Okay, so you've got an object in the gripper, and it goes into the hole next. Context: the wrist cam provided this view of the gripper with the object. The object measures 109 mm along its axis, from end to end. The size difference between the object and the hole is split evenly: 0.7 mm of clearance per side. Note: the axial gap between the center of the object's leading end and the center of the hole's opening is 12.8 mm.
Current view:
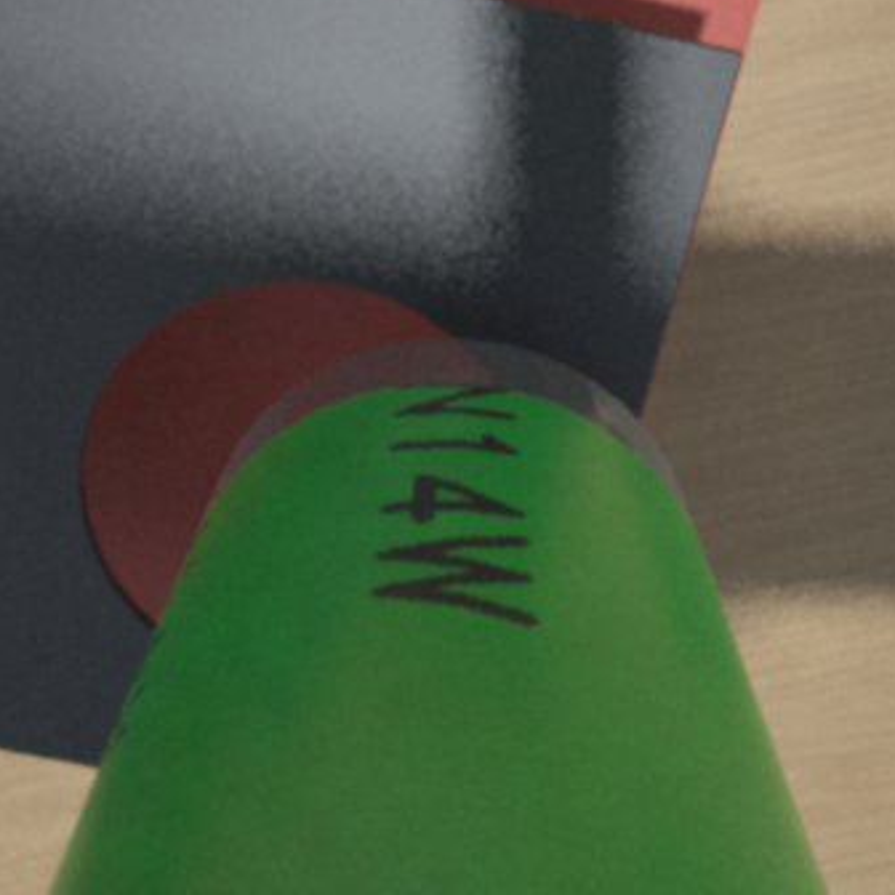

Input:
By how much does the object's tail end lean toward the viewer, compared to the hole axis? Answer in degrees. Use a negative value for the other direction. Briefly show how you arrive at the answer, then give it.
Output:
Leading end at (447, 555)
30 mm back along its center line: (444, 729)
If it were straight, that would be at (445, 723)
The difference has a component of 6.2 px away from the viewer
At about 9.51 px/mm, that's 6.2 / 9.51 = 0.7 mm
Its tail end leans asin(0.7 / 30) = 1° that way, so its leading end points toward the viewer
So: -1
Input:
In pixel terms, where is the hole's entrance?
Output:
(302, 495)
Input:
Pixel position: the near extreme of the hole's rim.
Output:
(328, 283)
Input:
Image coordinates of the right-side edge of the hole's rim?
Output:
(524, 525)
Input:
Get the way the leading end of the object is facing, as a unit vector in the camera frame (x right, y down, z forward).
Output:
[0.02, -0.29, 0.96]
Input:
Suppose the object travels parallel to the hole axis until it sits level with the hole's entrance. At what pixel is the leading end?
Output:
(448, 503)
